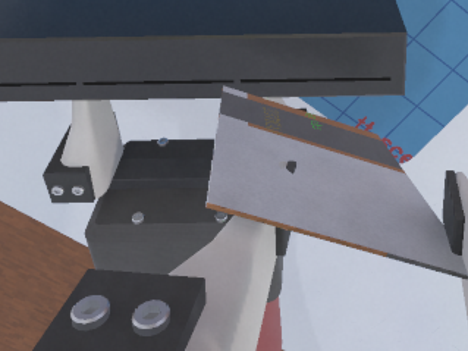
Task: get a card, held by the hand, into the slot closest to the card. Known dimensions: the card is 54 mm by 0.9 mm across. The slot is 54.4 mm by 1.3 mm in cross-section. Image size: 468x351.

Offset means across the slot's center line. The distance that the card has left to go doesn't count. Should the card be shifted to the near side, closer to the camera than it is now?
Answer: Yes
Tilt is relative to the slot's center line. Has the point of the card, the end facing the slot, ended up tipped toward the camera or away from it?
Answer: Away from it
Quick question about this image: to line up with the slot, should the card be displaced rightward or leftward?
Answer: It should be displaced rightward.
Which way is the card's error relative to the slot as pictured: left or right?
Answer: Left
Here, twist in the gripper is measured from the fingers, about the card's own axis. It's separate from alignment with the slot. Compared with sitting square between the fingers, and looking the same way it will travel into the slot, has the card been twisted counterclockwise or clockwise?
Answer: clockwise
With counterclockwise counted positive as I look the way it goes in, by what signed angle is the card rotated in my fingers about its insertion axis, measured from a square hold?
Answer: -18°
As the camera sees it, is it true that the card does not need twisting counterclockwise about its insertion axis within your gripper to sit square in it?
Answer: No
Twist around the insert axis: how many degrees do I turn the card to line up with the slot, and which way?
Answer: 22°, counterclockwise
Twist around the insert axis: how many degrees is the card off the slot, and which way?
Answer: 22°, clockwise
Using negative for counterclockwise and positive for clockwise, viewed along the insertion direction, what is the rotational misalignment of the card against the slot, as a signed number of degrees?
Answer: +22°
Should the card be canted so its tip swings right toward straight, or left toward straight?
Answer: Right
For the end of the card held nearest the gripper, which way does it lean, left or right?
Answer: right
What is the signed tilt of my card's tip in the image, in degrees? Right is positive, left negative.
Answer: -7°
